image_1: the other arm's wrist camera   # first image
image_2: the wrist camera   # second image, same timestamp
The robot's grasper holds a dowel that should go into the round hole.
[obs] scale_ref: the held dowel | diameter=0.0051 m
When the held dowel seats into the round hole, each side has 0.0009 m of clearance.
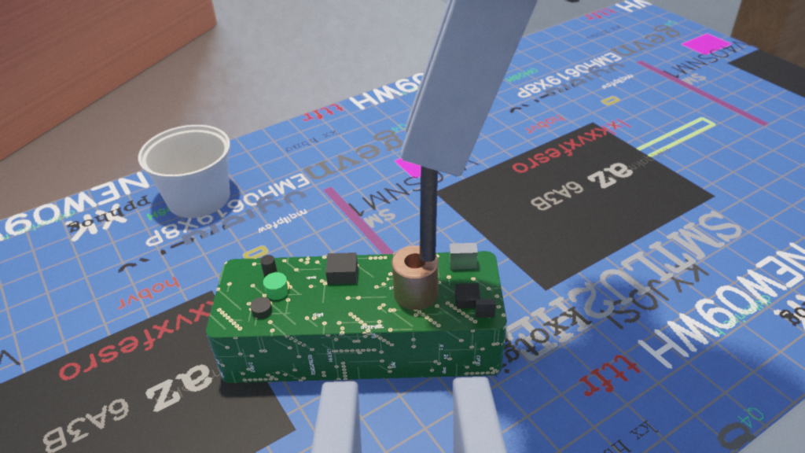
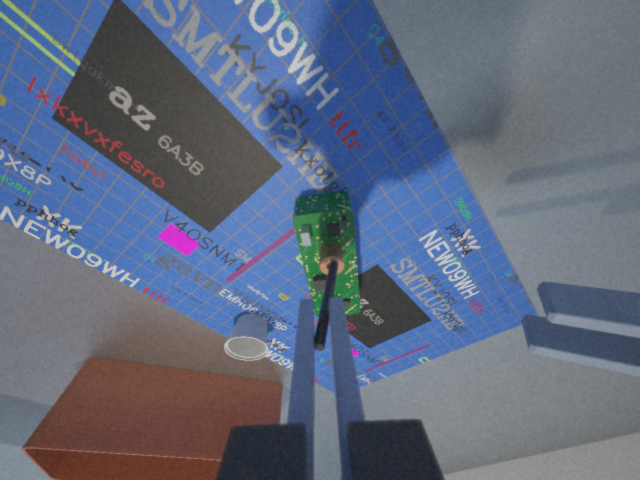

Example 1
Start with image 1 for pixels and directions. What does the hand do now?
Swing the dowel's rear end 11° toward the viewer, pivoting on its tip. Shift the dowel 3.9 mm to the left and 1.3 mm away from the viewer. Then guide it straight in.
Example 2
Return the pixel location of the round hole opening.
[415, 260]
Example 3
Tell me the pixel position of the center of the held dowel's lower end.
[427, 257]
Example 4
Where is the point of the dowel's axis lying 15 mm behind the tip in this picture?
[428, 215]
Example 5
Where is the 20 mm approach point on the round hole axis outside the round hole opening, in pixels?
[413, 212]
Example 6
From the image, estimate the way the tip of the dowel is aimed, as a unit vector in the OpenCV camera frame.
[0.00, 0.86, 0.51]
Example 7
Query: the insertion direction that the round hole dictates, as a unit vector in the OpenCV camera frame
[0.03, 0.75, 0.66]
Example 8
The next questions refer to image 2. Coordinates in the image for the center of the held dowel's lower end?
[334, 264]
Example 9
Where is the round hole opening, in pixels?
[332, 266]
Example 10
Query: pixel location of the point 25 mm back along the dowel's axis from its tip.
[327, 298]
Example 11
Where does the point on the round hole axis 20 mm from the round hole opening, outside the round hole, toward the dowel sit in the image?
[334, 292]
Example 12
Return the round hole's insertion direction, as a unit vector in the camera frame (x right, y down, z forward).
[-0.03, -0.59, 0.80]
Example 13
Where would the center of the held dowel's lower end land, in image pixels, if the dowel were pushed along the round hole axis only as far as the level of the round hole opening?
[333, 261]
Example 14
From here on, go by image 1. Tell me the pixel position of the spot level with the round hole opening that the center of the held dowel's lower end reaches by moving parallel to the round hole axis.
[427, 263]
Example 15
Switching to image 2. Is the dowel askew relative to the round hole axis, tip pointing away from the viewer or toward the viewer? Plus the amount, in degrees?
1° away
